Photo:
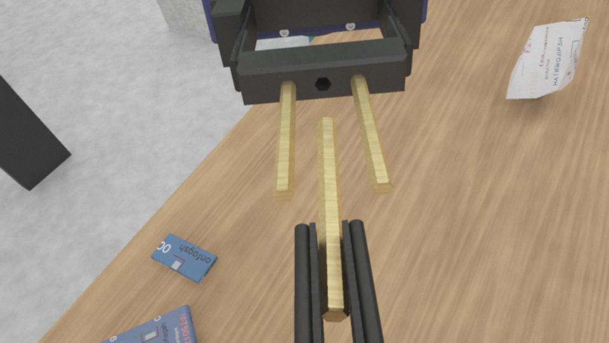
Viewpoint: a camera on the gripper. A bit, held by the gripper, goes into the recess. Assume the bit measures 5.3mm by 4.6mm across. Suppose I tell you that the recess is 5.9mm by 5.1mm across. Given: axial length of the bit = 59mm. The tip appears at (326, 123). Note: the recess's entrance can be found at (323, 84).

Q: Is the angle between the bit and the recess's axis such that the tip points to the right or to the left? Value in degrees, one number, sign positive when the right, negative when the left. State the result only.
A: 2
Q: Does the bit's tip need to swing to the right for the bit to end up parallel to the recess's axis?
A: No
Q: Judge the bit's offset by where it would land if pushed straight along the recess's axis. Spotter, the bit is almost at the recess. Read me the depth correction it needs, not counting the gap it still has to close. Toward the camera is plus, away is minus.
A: -1.7 mm
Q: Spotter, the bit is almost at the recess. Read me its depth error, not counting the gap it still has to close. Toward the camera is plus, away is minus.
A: +1.7 mm
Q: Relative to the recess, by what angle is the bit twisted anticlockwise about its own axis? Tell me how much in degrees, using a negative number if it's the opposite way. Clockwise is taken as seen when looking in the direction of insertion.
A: -9
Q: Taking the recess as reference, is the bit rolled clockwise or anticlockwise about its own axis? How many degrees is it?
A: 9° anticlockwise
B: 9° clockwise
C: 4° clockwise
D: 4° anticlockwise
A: B
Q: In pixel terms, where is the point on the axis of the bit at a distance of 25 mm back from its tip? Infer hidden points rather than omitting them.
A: (329, 182)
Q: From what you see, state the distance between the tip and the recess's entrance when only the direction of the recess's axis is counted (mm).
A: 26.4
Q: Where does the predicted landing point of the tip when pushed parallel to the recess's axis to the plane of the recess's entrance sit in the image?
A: (322, 79)
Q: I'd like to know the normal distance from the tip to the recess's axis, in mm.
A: 1.7
